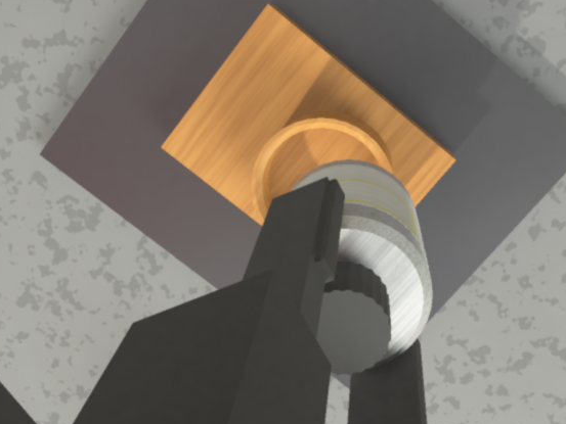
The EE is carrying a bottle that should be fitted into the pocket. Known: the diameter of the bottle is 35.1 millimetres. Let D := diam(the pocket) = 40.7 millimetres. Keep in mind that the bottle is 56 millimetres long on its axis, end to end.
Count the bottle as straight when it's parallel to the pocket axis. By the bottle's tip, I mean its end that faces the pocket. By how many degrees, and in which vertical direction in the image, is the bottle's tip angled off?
5.4° up

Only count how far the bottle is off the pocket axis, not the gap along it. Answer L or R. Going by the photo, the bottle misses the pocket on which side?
R

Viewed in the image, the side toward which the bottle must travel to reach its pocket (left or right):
Left

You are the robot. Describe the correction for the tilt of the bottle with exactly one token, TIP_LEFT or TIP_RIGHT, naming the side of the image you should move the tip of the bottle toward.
TIP_RIGHT

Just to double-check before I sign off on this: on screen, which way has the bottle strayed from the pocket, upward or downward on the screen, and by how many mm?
Upward, 1.3 mm
